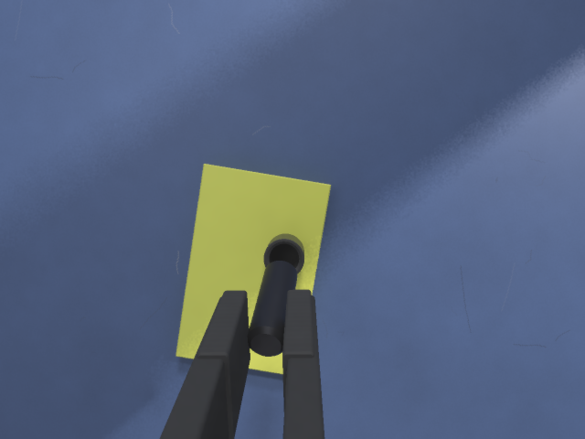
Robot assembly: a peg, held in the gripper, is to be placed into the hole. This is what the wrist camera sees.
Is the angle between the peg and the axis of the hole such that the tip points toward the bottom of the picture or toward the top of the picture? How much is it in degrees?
up, 23°

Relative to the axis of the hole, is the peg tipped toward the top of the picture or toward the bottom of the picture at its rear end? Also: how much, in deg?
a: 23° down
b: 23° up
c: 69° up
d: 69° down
a

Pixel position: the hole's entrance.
(283, 259)

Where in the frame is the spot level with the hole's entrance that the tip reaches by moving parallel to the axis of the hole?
(284, 259)

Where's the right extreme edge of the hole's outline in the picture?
(299, 259)

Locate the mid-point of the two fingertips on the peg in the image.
(268, 325)

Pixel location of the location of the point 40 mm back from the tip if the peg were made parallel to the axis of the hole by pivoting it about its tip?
(275, 298)

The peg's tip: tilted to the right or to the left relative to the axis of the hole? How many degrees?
right, 5°

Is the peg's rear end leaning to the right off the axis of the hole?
no

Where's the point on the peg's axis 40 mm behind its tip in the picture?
(266, 343)

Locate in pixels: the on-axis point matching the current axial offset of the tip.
(281, 271)

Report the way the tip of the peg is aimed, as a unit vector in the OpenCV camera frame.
[0.10, -0.48, 0.87]

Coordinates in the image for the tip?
(281, 272)
